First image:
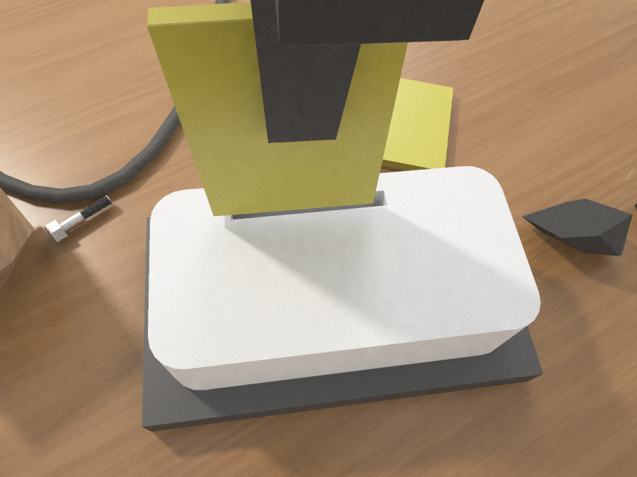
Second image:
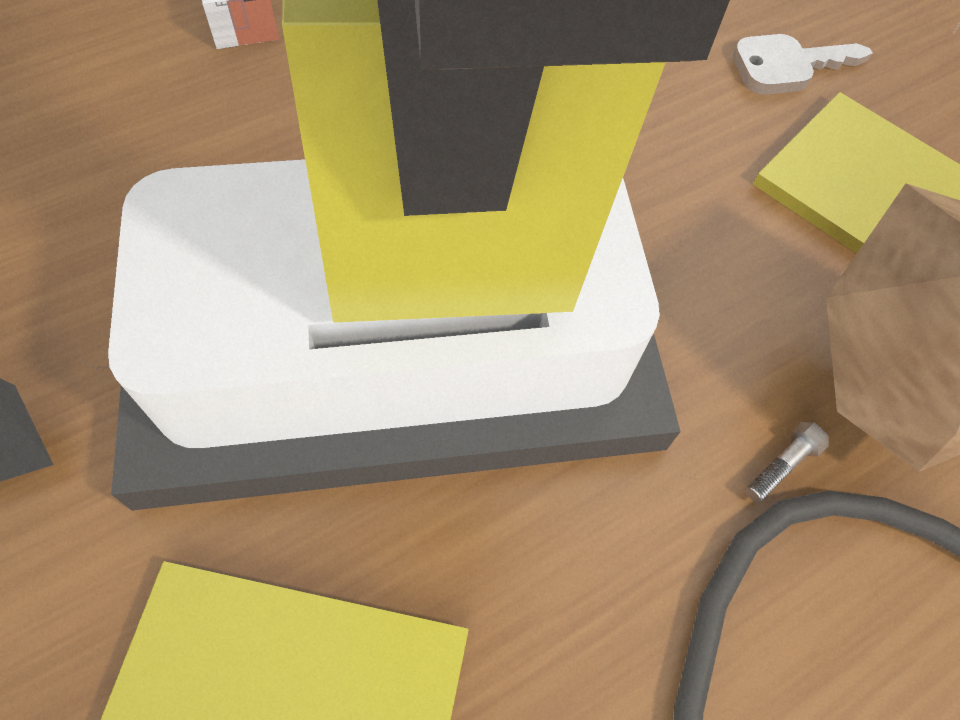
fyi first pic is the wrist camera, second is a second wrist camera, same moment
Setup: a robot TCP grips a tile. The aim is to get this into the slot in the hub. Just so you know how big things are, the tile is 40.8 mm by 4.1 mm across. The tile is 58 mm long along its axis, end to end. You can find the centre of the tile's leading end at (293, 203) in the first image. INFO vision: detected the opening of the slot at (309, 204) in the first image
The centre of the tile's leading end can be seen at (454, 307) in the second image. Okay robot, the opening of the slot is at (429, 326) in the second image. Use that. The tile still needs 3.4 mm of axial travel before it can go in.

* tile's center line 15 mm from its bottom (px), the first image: (291, 169)
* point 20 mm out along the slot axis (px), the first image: (312, 159)
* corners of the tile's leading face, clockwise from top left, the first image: (213, 203), (370, 190), (373, 203), (213, 216)
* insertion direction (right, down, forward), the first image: [-0.05, 0.46, 0.89]
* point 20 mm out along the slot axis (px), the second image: (428, 259)
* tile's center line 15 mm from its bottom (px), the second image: (459, 256)
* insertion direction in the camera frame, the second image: [-0.05, 0.46, 0.89]
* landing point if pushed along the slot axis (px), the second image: (453, 317)
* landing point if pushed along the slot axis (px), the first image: (293, 210)
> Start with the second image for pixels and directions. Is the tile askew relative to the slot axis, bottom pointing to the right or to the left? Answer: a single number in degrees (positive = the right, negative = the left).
-2
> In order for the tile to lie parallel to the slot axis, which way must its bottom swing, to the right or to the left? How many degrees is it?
right, 2°
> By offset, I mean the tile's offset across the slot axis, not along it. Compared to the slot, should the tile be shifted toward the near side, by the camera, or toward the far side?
Toward the near side, 1.7 mm.
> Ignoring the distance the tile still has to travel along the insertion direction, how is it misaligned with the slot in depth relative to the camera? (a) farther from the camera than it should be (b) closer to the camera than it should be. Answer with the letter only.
a
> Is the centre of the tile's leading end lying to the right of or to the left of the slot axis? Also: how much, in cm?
right, 0.42 cm
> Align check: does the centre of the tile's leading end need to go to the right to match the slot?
no
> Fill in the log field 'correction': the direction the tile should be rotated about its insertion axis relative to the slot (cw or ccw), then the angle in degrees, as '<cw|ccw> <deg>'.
ccw 2
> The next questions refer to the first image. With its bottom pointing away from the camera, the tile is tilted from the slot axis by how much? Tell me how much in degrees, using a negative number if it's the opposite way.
0
